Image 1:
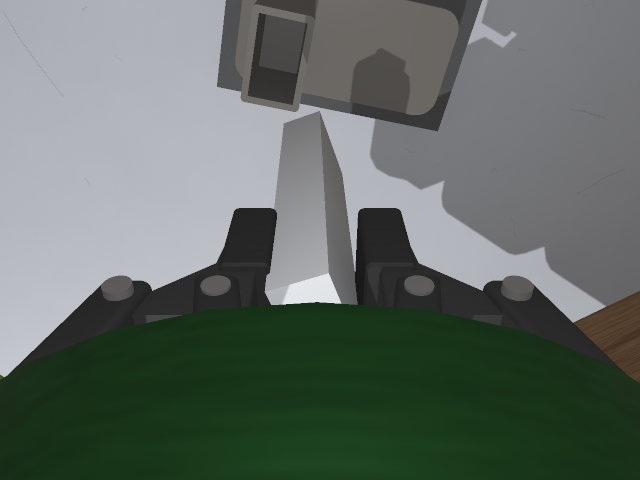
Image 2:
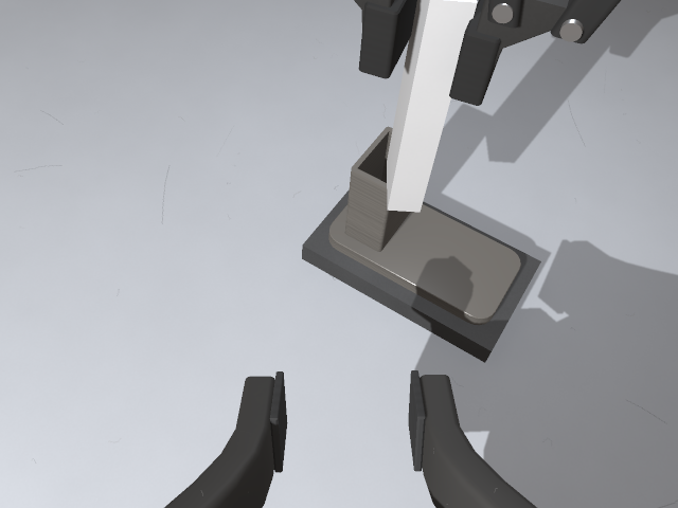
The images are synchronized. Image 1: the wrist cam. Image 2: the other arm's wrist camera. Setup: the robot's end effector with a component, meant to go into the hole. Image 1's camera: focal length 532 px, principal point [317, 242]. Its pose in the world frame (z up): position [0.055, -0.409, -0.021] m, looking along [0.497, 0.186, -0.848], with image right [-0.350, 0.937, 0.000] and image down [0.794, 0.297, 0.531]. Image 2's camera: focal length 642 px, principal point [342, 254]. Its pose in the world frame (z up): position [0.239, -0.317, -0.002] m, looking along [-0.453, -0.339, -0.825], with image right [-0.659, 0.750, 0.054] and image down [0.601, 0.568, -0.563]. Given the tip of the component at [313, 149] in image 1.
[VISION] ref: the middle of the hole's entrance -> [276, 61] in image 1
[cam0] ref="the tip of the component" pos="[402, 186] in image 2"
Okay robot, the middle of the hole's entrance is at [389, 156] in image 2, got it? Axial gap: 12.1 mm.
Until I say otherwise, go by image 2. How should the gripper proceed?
Twist the component 31 deg clockwise, as seen from its back end. Shift the component 6.7 mm to the left and 24.2 mm further from the camera. Then guide it straight in.

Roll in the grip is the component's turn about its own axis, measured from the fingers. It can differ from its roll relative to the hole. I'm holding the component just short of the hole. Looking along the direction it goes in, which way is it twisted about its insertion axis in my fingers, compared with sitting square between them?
Counterclockwise

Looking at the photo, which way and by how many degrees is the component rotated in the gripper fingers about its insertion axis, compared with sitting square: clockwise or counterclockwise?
counterclockwise, 19°
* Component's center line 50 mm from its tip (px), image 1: [315, 238]
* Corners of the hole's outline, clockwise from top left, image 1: [258, 12], [307, 23], [292, 105], [247, 95]
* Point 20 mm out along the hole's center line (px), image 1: [271, 79]
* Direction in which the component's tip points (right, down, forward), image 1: [-0.01, -0.53, 0.85]
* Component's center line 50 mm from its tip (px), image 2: [428, 71]
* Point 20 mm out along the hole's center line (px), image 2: [395, 118]
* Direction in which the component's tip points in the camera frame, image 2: [-0.07, 0.55, 0.83]
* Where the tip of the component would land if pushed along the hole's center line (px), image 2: [398, 208]
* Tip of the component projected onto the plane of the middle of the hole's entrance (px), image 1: [314, 134]

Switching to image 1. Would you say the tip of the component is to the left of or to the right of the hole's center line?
Right

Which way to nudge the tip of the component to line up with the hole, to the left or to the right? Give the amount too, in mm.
Left, 13.8 mm
